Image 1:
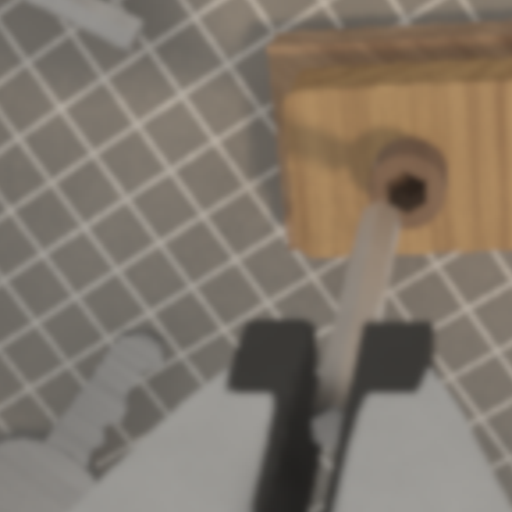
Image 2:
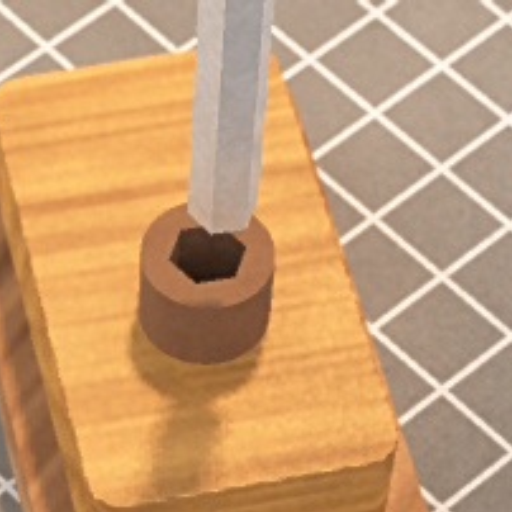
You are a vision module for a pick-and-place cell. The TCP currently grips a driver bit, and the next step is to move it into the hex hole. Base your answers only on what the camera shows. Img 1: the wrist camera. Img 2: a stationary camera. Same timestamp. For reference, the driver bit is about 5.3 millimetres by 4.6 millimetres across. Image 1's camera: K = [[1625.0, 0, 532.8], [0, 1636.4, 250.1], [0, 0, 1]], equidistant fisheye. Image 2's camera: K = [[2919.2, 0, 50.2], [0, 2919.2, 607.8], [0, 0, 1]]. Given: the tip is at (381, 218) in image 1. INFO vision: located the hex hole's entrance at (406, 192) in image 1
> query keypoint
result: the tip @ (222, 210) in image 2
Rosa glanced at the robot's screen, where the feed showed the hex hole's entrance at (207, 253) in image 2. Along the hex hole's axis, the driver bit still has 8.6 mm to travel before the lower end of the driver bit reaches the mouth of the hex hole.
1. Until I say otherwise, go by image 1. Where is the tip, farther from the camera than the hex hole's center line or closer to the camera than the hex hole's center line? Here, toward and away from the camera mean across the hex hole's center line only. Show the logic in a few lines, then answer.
Image 1: tip at (381, 218), hex hole at (406, 192)
Image 2: tip at (222, 210), hex hole at (207, 253)
Let g be the gap along the axis, d the offset away from image 1's camera, and s the offset to the right in image 1
s ≈ -2.5 mm
In image 1 it looks 3.9 mm out along the axis: 0.37 g + 0.93 d + 0.01 s = 3.9
In image 2 it looks 3.3 mm out along the axis: 0.61 g + 0.79 s = 3.3
Solving: g = 8.6 mm, d = 0.8 mm
=> Farther

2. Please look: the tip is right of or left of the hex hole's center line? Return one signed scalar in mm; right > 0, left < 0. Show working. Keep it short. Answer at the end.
Tip at (381, 218), hex hole at (406, 192)
Gap along the axis ≈ 8.6 mm
Pushed straight in, it lands at (386, 194)
Its miss has a component of 18.8 px left
Scale that way ≈ 7.47 px/mm
Offset = 18.8 / 7.47 = 2.5 mm
=> -2.5
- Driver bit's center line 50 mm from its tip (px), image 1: (339, 404)
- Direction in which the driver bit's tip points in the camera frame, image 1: [0.00, -0.39, 0.92]
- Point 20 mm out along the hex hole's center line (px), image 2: (218, 82)
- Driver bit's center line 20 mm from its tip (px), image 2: (234, 27)
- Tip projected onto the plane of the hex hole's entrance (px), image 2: (217, 280)
